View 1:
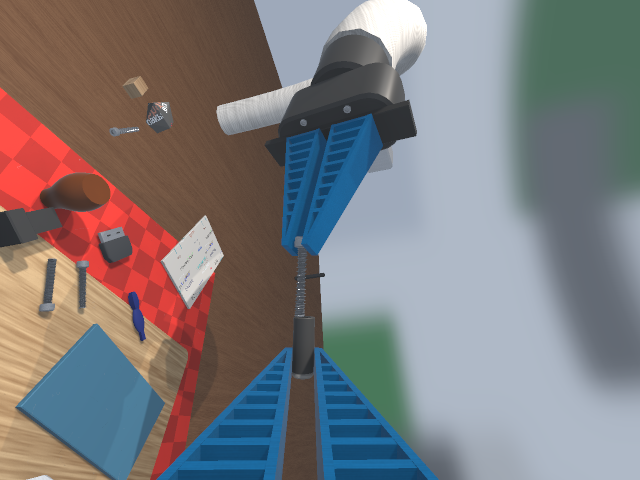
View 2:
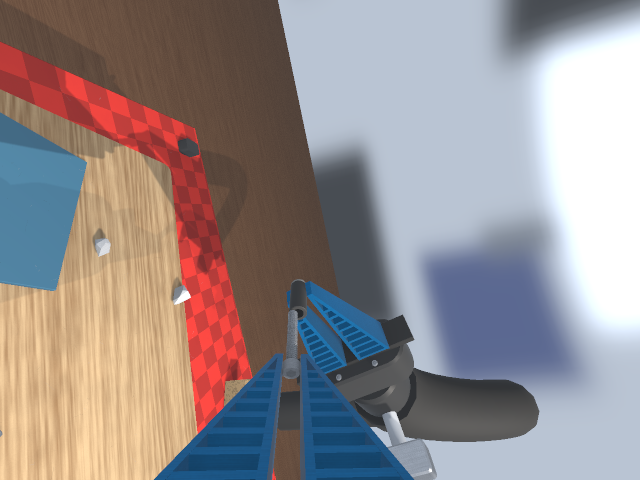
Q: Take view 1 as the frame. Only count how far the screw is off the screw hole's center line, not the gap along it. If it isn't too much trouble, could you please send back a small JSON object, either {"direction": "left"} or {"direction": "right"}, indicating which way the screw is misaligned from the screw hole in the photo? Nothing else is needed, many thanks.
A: {"direction": "left"}

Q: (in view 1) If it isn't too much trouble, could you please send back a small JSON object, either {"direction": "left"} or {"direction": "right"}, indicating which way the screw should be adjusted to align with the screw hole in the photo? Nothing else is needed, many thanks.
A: {"direction": "right"}

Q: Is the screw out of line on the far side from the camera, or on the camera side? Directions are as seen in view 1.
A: On the far side from the camera, 1.9 mm.

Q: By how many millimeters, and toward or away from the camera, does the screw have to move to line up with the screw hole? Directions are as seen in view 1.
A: 1.9 mm toward the camera.

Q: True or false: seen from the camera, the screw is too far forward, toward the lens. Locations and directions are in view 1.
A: False
